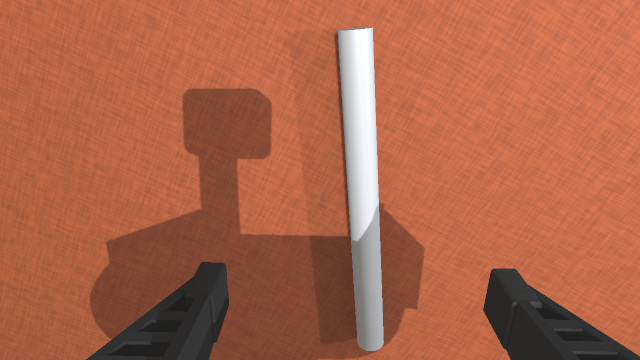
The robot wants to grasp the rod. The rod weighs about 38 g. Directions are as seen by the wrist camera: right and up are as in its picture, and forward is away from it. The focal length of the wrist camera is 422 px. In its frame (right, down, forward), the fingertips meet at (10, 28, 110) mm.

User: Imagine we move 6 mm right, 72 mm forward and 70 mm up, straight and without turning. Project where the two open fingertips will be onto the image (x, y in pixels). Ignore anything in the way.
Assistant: (277, 79) and (433, 82)

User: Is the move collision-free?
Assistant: Yes
